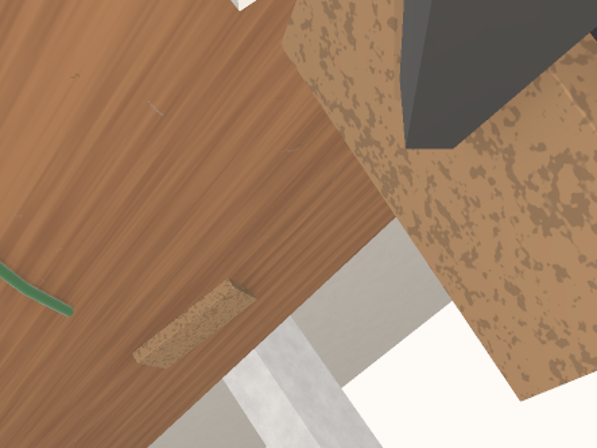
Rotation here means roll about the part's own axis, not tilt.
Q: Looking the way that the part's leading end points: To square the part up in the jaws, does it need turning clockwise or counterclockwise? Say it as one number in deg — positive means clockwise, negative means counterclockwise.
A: 29

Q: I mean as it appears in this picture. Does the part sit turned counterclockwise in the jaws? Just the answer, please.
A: yes

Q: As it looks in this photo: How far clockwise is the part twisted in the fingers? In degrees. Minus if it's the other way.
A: -29

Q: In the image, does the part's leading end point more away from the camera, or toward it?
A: away

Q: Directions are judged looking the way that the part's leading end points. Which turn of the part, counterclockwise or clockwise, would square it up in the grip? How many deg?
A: clockwise, 29°
